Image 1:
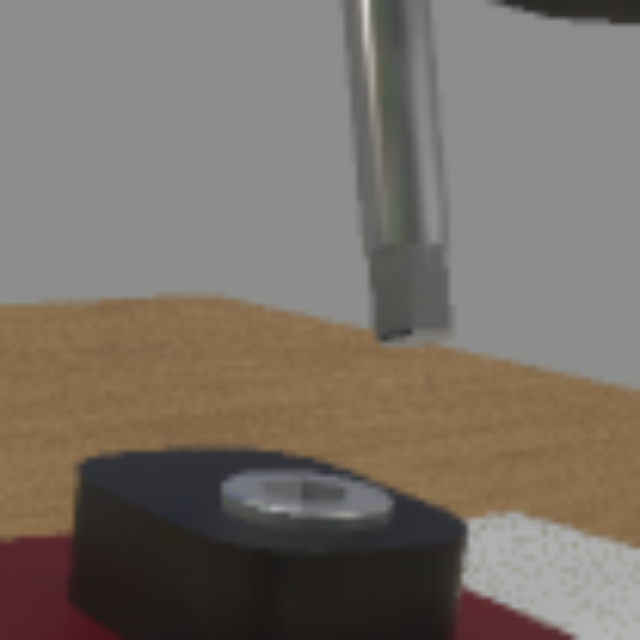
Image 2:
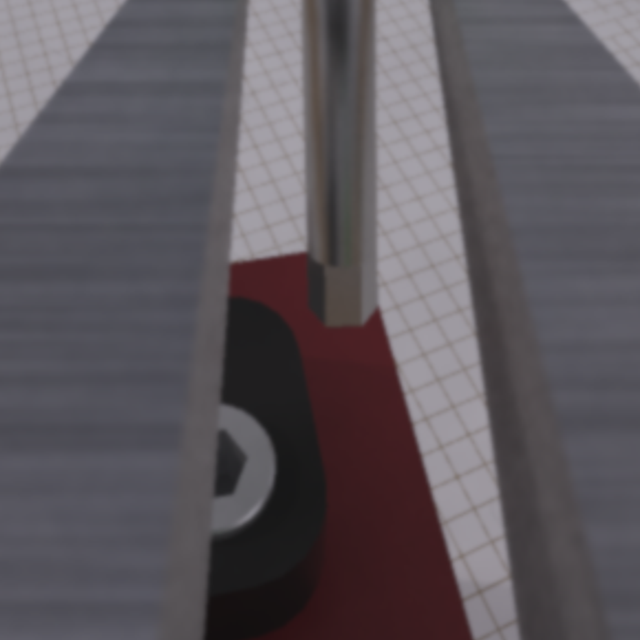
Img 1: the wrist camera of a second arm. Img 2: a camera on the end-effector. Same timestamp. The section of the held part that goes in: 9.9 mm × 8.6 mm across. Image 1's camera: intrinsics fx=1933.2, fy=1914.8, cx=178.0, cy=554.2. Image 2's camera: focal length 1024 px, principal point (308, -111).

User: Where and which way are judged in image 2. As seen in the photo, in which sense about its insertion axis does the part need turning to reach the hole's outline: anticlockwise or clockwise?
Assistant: anticlockwise
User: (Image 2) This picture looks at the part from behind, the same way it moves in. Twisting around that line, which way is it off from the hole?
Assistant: Clockwise.
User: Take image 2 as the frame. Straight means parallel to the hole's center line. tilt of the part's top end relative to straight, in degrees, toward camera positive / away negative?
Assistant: -20.9°
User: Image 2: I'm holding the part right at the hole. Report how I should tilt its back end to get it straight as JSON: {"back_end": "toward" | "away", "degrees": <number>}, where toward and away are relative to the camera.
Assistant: {"back_end": "toward", "degrees": 20.9}
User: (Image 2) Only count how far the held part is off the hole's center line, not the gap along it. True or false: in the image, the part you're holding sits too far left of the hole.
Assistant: False
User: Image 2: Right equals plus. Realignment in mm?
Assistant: -19 mm
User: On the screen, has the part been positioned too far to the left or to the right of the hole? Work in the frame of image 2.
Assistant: It has been positioned too far to the right.
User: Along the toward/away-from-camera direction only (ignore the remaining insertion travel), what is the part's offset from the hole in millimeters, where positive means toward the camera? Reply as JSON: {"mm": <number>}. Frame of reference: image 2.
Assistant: {"mm": -14}
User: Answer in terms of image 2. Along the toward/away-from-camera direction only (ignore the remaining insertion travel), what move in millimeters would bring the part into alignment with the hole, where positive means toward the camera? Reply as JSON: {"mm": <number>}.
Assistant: {"mm": 14}
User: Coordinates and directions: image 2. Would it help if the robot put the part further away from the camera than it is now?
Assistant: No
